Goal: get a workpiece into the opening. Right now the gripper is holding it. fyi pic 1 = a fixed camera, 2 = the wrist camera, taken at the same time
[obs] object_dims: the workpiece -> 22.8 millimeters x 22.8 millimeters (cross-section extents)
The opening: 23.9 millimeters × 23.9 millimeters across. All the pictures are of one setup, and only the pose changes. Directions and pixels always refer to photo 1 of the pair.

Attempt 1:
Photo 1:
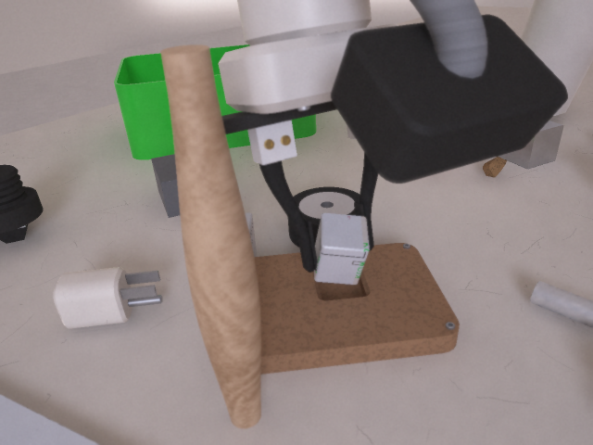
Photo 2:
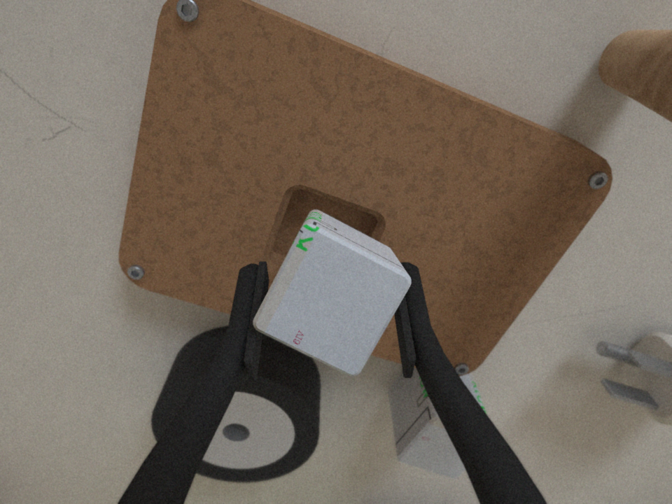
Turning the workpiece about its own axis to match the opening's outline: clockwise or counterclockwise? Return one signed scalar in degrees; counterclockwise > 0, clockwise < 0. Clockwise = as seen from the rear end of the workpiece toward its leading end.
6.7
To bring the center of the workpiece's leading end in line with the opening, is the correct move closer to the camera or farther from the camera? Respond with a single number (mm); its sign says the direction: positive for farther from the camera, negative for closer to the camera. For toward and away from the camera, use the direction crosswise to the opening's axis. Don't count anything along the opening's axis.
0.7
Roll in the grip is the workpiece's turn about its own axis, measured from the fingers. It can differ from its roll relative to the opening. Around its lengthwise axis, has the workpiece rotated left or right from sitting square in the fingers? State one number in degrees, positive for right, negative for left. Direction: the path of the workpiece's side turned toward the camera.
-28.3
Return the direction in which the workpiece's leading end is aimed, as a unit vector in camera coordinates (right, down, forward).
[-0.11, 0.67, 0.74]
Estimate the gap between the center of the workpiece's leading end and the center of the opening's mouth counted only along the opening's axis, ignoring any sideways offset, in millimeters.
11.3 mm

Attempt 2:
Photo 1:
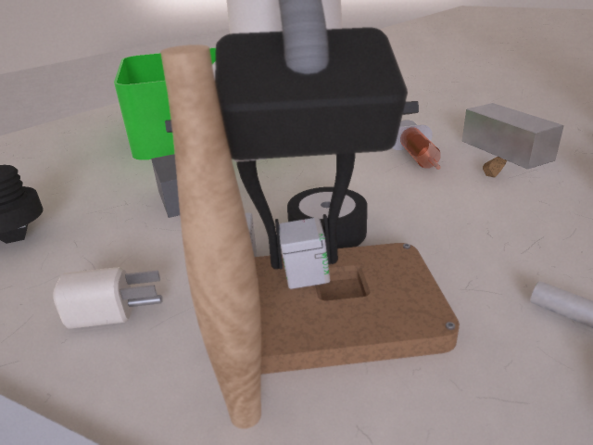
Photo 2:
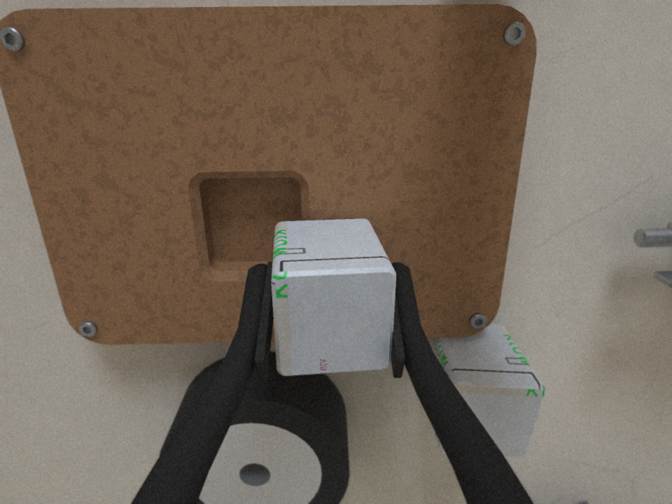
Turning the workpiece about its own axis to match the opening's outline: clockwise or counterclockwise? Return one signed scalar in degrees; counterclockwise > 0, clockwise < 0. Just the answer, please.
0.5
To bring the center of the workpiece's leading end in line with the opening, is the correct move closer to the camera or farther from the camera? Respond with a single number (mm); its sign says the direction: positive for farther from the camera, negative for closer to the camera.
-6.5
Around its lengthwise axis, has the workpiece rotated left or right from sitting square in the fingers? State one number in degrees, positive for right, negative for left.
0.0
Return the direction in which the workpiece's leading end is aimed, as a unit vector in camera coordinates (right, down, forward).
[0.13, 0.85, 0.50]
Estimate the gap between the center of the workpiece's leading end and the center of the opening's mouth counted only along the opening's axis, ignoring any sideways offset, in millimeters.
1.1 mm

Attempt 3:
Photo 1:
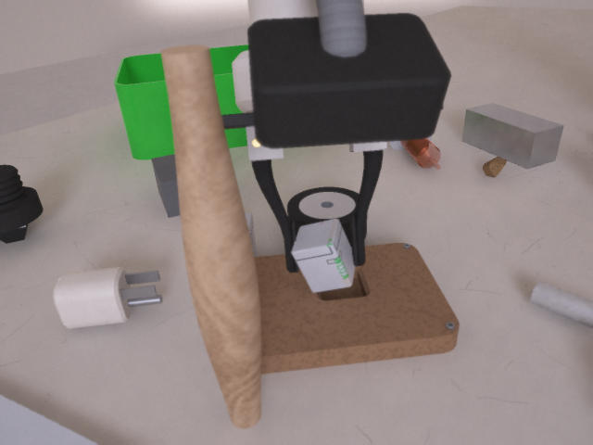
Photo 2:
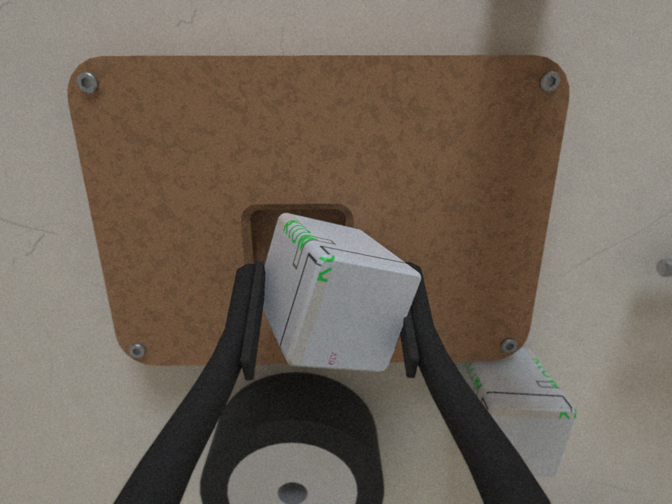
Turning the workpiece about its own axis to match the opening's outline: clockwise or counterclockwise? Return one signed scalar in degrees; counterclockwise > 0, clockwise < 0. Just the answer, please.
18.8
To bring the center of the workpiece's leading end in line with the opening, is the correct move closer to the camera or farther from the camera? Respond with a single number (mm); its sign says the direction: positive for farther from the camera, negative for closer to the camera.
0.4
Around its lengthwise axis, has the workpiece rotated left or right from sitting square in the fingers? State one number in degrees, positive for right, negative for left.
-19.0
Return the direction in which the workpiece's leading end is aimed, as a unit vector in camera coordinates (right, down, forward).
[0.39, 0.78, 0.48]
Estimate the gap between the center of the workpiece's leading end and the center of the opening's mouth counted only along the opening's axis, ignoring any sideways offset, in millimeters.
4.6 mm

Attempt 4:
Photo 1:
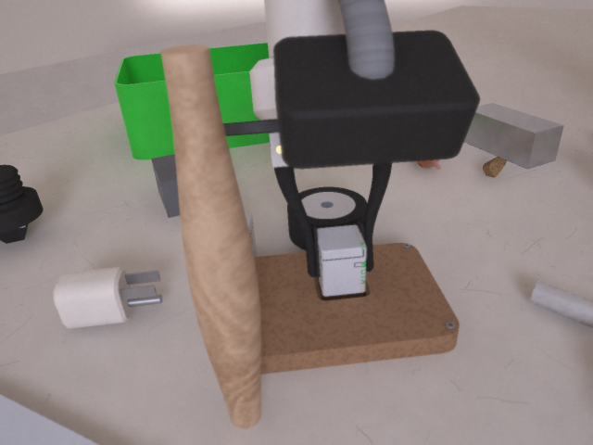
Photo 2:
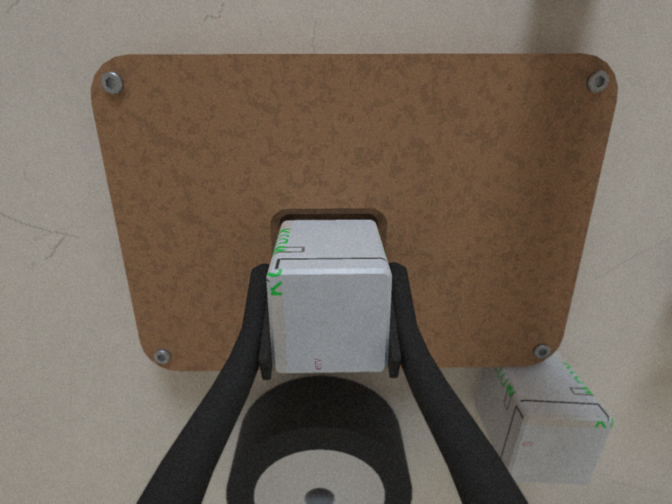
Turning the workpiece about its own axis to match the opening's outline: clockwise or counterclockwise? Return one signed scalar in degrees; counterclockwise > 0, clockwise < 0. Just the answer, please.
0.0
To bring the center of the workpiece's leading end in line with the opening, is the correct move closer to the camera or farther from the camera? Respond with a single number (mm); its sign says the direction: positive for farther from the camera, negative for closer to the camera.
0.0
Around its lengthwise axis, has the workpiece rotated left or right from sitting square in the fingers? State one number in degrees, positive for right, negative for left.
0.0
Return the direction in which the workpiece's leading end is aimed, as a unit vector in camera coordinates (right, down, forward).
[0.05, 0.86, 0.50]
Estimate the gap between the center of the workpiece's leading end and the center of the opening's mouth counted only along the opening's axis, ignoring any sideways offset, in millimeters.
0.1 mm

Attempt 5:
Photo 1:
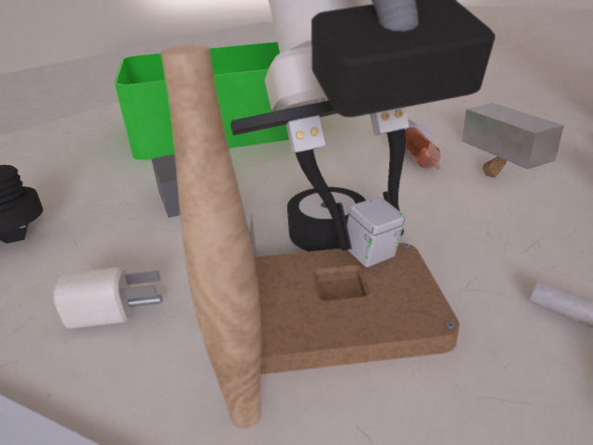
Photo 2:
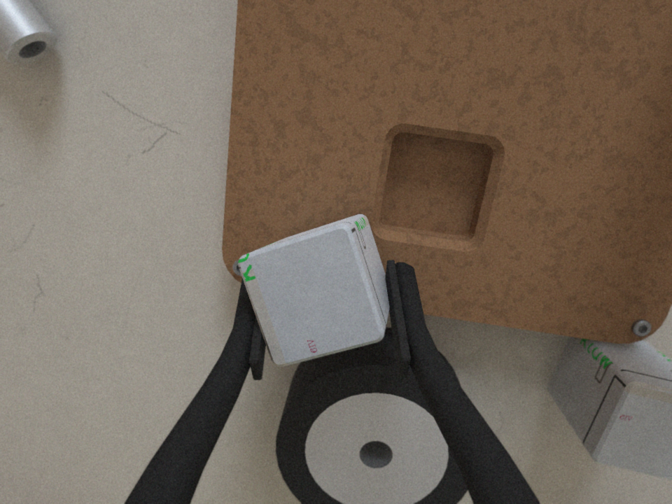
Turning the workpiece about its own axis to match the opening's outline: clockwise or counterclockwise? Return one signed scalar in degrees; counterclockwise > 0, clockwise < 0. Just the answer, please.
-27.2
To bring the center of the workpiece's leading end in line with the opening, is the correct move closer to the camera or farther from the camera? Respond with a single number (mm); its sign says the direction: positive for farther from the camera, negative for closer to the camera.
-26.5
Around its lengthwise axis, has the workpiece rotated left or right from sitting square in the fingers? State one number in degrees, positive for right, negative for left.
18.0
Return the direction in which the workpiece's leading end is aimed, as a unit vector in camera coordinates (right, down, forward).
[-0.09, 0.80, 0.60]
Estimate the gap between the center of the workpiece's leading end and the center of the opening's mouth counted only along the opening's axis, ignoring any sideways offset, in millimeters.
3.0 mm
